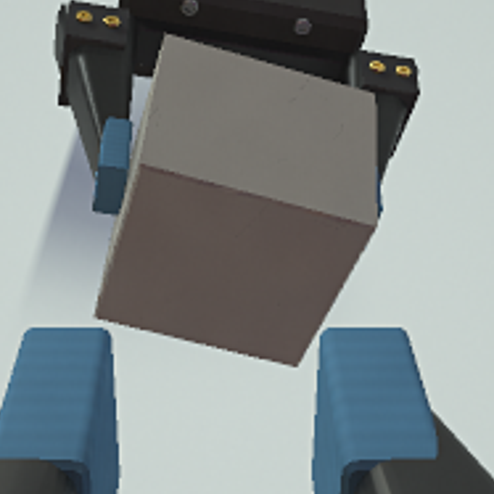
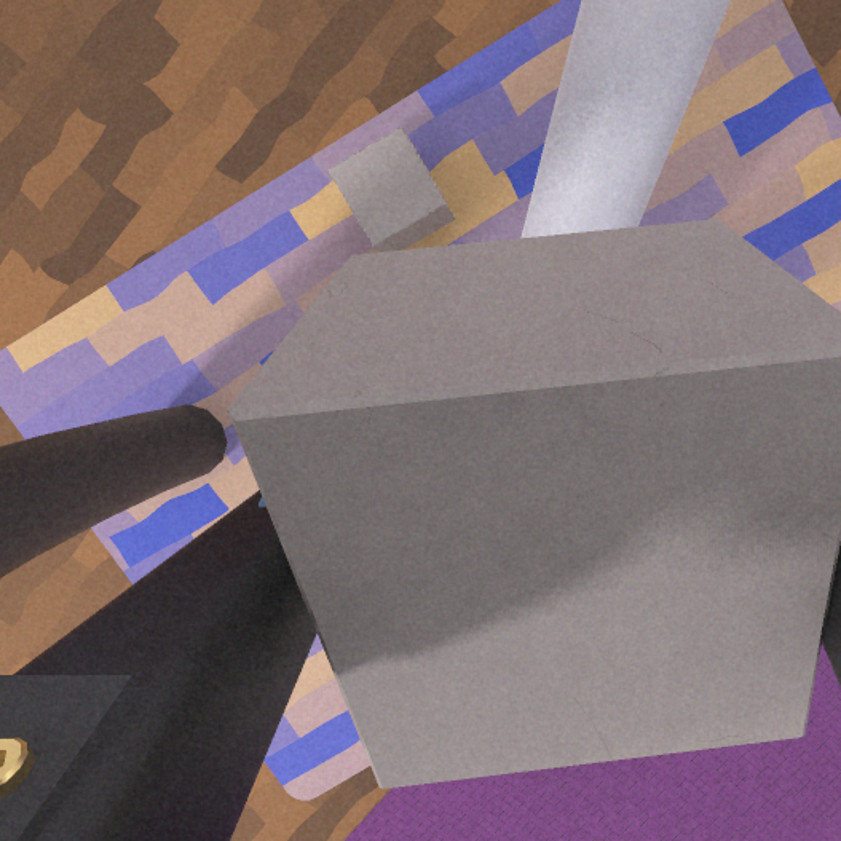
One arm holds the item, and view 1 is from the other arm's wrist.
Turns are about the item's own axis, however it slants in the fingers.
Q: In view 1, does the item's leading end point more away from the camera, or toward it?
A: toward
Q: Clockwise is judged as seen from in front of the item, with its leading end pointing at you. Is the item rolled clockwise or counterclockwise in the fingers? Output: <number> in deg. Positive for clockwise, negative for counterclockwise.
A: 4
